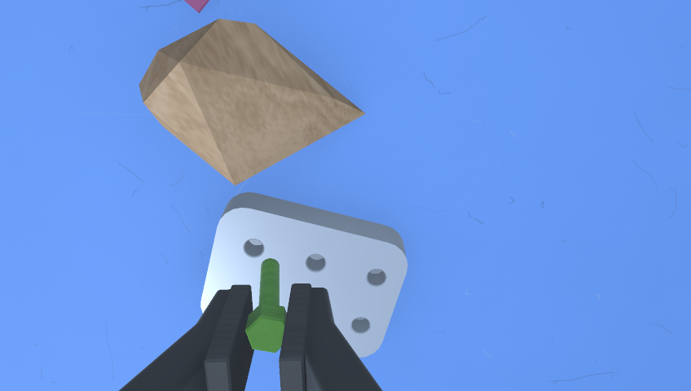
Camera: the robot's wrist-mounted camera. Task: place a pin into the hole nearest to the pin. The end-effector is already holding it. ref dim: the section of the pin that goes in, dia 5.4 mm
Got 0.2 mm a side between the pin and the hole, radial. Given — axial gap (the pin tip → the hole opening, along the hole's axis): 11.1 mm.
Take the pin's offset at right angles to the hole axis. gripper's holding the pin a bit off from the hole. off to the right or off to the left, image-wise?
to the right
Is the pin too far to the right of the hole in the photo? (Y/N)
Y
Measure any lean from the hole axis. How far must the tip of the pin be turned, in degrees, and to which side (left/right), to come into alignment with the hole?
5 degrees, right
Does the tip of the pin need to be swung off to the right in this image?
Yes.
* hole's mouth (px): (253, 248)
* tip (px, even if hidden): (270, 265)
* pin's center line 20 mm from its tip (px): (269, 301)
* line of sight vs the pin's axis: 28°
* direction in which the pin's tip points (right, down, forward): [-0.10, -0.37, 0.93]
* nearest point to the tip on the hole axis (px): (248, 264)
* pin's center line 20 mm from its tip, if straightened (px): (262, 301)
